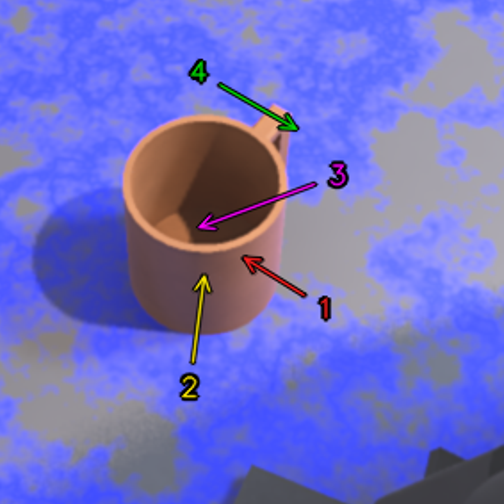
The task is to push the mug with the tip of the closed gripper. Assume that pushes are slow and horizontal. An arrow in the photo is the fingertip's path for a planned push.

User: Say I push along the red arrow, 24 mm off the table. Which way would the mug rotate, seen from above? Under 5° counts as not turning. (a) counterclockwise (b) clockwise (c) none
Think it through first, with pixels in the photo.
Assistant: The push goes from (304, 295) to (245, 258).
In the photo, it goes mostly left.
The center of mass is at (211, 226). Projected to the push's height, it's at (211, 237).
The push's line passes through the center of mass.
Pushing left, through the center of mass, slides it with almost no turn.
Answer: c
